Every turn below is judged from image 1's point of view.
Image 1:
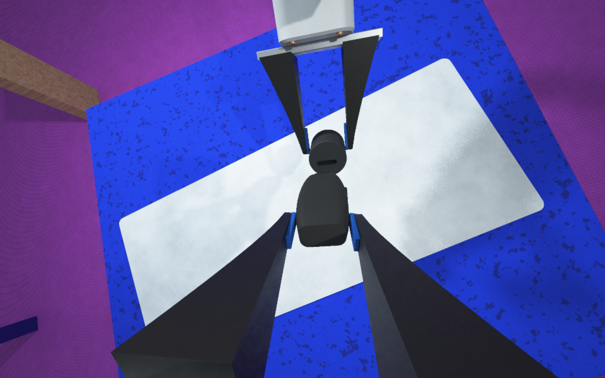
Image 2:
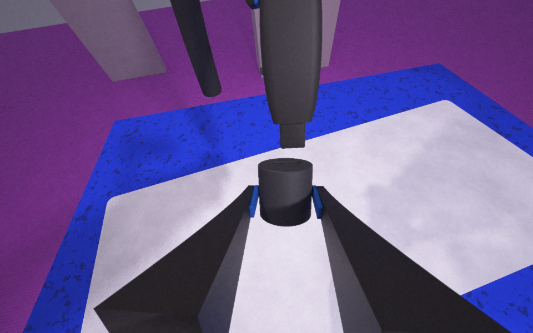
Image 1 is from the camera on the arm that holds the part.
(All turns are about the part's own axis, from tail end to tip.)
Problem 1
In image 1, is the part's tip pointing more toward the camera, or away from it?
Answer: Away
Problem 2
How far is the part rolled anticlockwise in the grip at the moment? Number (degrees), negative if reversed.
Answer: +6
